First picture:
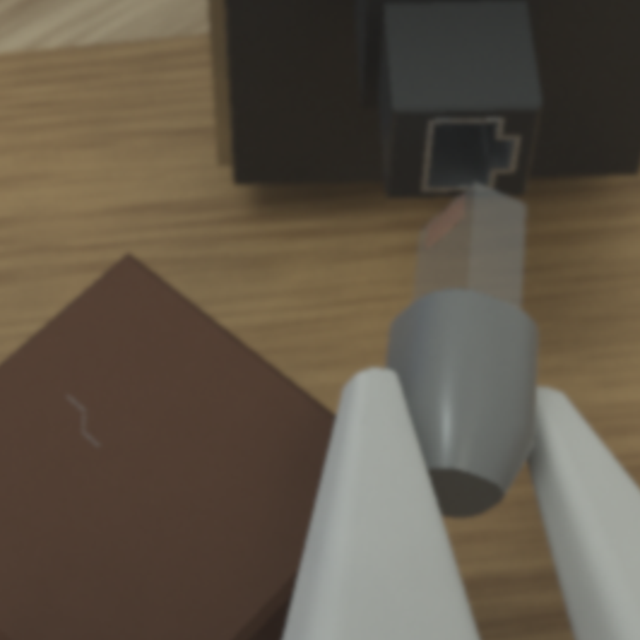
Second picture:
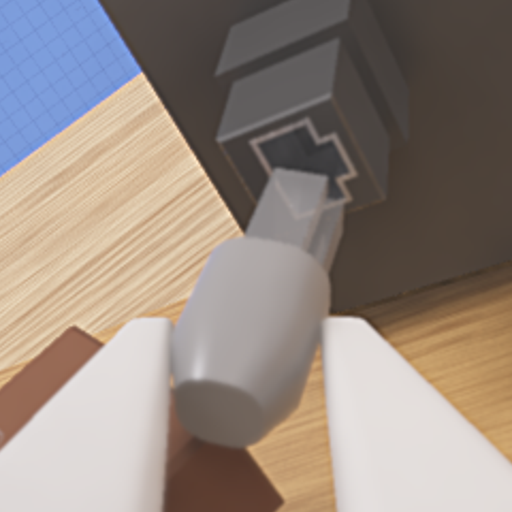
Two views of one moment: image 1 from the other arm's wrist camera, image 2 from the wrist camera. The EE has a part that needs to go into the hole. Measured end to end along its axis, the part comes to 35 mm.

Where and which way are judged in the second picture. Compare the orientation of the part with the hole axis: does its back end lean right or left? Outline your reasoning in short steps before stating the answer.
Tip at (300, 208)
30 mm back along its center line: (231, 381)
If it were straight, that would be at (272, 375)
The difference has a component of 39.9 px left
At about 9.65 px/mm, that's 39.9 / 9.65 = 4.1 mm
Its back end leans asin(4.1 / 30) = 8° that way, so its tip points right
Final answer: Left

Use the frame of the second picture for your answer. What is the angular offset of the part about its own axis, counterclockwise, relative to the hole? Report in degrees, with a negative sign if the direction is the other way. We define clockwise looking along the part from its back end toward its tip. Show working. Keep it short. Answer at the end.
Across its tip, its midline runs from (266, 203) to (334, 214)
Matched to the hole, that would run from (270, 216) to (331, 200)
So it's rolled about 28° clockwise
Final answer: -28

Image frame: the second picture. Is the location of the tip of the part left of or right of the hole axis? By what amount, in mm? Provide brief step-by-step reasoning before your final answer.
Tip at (300, 208), hole at (301, 171)
Gap along the axis ≈ 8.3 mm
Pushed straight in, it lands at (306, 172)
Its miss has a component of 5.0 px right
Scale that way ≈ 7.6 px/mm
Offset = 5.0 / 7.6 = 0.7 mm
Final answer: Right, 0.7 mm

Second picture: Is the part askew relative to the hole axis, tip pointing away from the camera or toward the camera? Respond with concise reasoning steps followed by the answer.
Tip at (300, 208)
30 mm back along its center line: (231, 381)
If it were straight, that would be at (272, 375)
The difference has a component of 15.1 px away from the camera
At about 6.81 px/mm, that's 15.1 / 6.81 = 2.2 mm
Its back end leans asin(2.2 / 30) = 4° that way, so its tip points toward the camera
Final answer: Toward
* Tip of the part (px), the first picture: (471, 216)
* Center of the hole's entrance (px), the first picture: (461, 155)
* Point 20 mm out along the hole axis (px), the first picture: (478, 302)
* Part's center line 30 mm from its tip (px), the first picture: (453, 452)
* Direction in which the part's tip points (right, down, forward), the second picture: [0.29, -0.66, 0.69]
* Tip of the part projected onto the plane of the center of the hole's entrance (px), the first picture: (465, 158)

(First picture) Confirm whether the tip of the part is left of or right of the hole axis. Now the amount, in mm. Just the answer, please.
Right, 0.4 mm
